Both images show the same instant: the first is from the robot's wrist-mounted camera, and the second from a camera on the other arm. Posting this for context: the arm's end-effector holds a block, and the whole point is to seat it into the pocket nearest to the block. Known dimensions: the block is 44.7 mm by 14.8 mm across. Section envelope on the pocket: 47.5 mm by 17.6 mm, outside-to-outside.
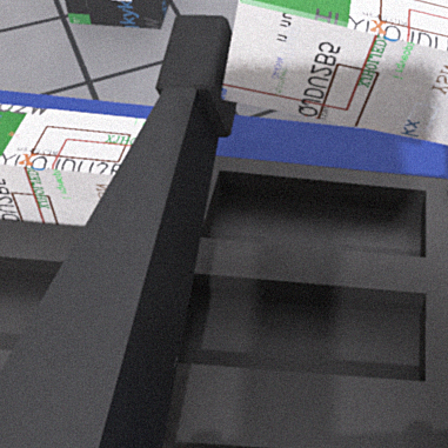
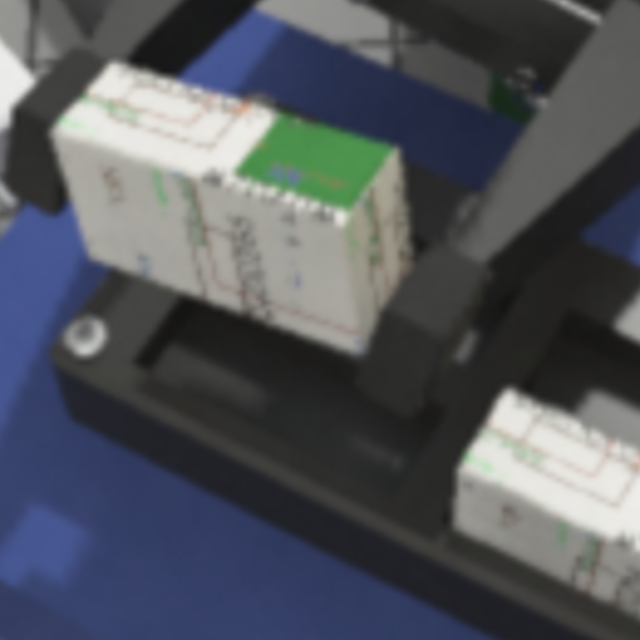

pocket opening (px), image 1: [319, 212]
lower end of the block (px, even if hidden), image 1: [346, 94]
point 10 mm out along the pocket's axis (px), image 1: [321, 184]
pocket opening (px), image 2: [288, 385]
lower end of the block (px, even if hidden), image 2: [248, 270]
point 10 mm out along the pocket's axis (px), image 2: [285, 353]
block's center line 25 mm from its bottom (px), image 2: [219, 140]
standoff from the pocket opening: 34.3 mm
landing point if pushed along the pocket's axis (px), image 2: [261, 392]
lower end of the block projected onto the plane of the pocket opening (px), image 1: [334, 202]
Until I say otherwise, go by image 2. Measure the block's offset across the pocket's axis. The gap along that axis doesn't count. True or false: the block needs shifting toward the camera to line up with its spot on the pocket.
False
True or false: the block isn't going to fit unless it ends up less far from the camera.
False
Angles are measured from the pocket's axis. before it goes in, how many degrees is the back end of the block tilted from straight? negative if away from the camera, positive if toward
-10°
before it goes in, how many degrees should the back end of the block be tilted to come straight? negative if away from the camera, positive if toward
+10°
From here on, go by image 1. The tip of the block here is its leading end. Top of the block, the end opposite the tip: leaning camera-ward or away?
Camera-ward
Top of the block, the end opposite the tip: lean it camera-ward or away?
Away
